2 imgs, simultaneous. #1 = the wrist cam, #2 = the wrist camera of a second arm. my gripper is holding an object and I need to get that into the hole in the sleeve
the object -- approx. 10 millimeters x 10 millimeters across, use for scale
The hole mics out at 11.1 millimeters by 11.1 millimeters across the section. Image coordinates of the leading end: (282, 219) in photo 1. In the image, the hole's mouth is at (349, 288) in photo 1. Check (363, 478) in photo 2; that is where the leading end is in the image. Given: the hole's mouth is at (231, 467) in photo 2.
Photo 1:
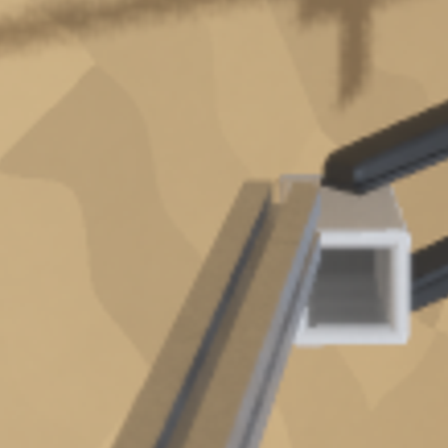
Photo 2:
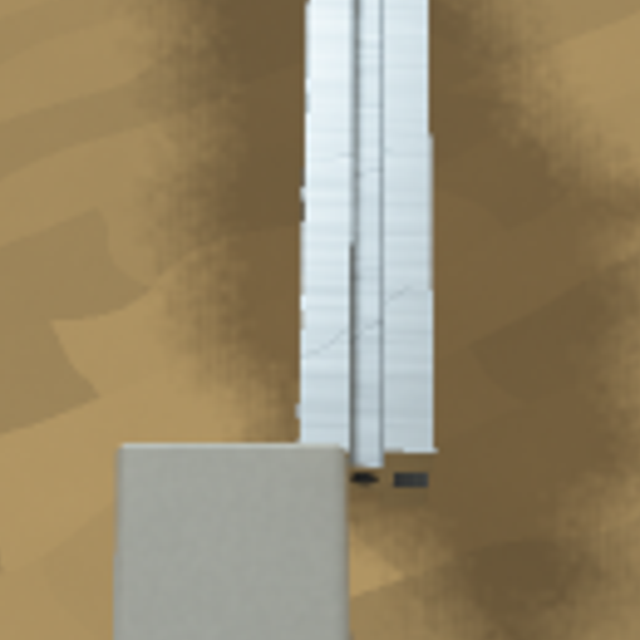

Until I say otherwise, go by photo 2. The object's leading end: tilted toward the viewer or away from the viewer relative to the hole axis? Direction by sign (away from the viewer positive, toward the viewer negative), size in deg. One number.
-11
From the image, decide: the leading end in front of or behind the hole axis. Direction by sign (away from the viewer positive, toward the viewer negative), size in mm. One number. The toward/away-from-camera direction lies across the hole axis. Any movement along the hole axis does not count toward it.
9.1
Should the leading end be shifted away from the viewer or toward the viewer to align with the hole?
toward
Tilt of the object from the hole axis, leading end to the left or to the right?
left
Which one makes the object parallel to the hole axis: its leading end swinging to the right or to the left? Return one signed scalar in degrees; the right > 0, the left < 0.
2
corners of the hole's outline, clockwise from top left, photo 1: (307, 248), (391, 248), (390, 328), (306, 329)
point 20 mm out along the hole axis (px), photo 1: (365, 351)
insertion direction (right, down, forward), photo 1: [0.01, -0.18, 0.98]
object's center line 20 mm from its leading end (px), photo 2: (364, 242)
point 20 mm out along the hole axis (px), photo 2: (231, 201)
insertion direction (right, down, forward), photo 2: [0.00, 0.88, -0.48]
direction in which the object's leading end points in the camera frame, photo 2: [-0.04, 0.77, -0.64]
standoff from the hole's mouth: 1.2 mm
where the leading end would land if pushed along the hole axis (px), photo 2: (364, 495)
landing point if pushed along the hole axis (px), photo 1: (281, 216)
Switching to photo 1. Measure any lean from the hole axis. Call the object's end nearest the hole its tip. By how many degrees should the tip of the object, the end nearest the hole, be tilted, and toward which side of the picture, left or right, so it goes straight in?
10° to the left
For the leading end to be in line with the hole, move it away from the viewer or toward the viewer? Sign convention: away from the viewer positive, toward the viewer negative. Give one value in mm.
11.7
